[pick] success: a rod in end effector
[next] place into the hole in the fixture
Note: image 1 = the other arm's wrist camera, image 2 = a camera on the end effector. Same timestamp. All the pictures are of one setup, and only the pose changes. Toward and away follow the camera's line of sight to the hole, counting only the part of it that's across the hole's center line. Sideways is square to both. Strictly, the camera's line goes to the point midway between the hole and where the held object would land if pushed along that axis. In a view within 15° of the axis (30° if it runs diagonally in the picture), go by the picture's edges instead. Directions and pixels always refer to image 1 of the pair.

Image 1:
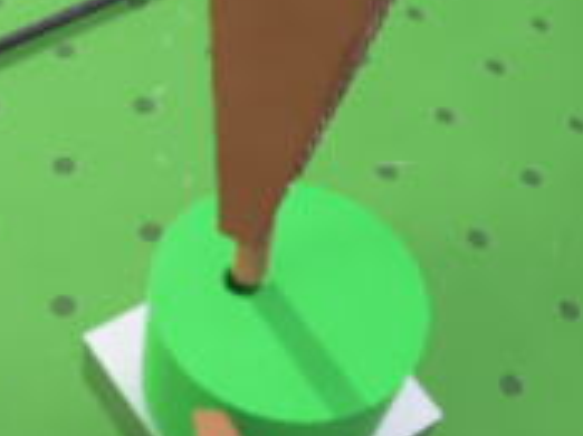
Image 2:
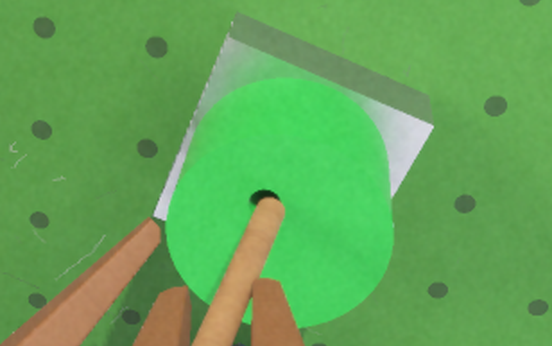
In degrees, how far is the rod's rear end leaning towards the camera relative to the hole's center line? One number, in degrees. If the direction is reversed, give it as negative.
8
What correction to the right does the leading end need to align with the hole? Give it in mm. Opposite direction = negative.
-0.6

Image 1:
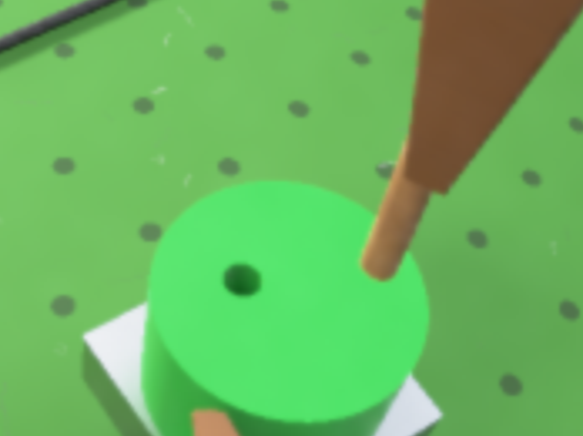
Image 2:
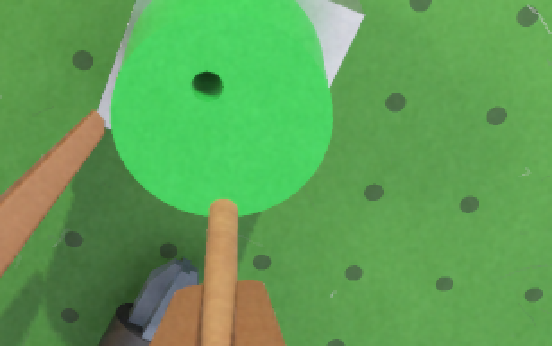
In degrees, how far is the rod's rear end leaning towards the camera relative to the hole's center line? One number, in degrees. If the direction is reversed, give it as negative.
0
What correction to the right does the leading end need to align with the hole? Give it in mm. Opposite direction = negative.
-16.7

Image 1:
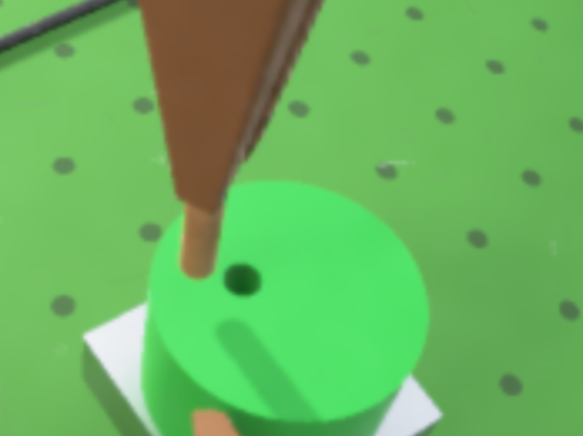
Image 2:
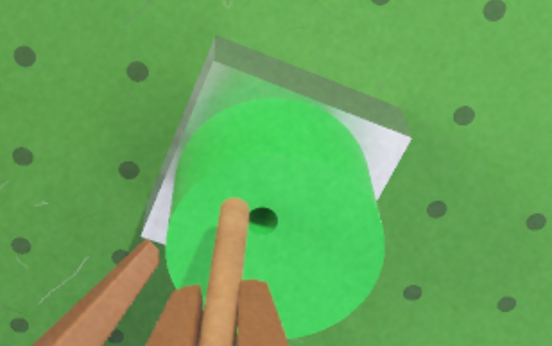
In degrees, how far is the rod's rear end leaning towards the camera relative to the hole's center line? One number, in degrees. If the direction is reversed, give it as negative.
3
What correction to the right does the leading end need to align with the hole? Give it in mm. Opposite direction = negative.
6.5

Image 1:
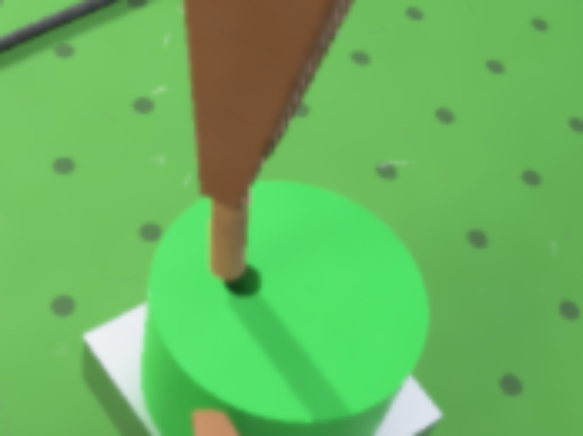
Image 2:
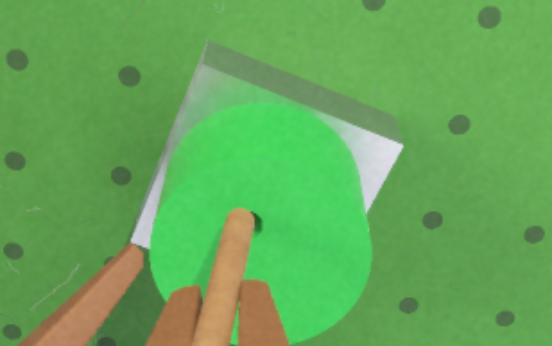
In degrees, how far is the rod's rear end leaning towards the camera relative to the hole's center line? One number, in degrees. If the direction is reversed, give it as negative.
2
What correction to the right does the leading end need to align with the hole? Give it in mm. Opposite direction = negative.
2.5

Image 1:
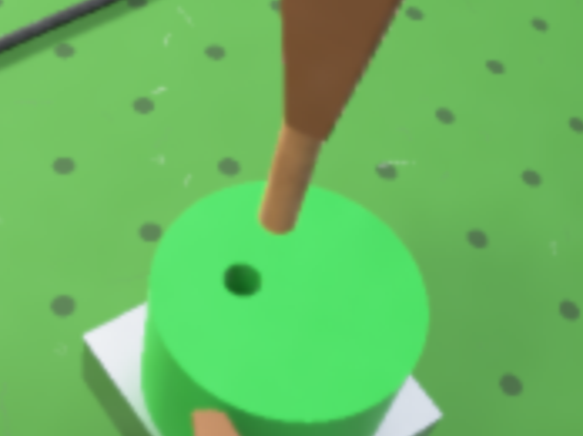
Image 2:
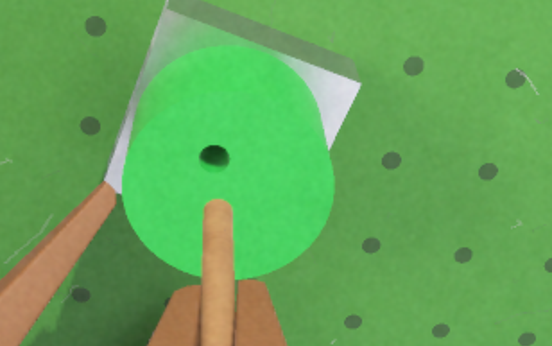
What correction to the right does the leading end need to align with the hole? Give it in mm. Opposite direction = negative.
-2.6
